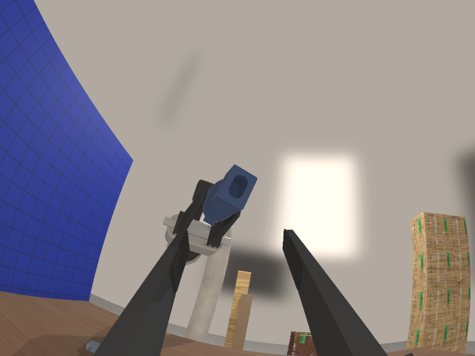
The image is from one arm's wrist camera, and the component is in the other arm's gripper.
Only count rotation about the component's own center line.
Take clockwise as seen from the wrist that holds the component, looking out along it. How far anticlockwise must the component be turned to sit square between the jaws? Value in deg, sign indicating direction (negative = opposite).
-10

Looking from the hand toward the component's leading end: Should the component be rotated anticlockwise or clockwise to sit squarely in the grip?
Clockwise

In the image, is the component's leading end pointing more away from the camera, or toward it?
Toward
